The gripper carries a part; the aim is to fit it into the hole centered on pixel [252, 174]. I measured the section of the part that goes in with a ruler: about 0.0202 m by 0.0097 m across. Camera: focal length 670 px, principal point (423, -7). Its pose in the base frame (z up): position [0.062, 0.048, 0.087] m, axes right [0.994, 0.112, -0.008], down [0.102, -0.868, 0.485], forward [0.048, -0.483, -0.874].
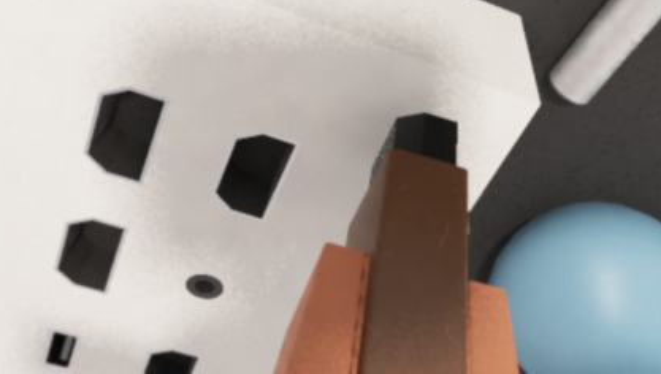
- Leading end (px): (410, 149)
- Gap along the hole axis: 4.3 mm
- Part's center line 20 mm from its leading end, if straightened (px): (407, 244)
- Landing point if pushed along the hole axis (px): (411, 132)
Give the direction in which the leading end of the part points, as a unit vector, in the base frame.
[0.04, 0.15, -0.99]
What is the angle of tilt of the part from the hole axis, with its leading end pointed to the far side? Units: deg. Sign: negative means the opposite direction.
-9
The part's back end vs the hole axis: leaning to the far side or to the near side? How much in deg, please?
9° to the far side
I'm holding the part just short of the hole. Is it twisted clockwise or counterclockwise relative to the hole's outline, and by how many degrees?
Counterclockwise, 4 degrees.
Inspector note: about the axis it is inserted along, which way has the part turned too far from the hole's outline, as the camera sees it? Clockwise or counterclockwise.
counterclockwise
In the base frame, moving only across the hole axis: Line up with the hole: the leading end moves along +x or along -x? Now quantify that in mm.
28.2 mm -x
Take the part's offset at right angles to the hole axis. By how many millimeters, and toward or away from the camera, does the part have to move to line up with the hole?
16.1 mm away from the camera.
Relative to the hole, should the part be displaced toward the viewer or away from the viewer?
Away from the viewer
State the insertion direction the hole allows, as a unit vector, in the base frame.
[0.00, 0.00, -1.00]
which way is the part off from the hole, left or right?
right
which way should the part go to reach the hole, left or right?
left
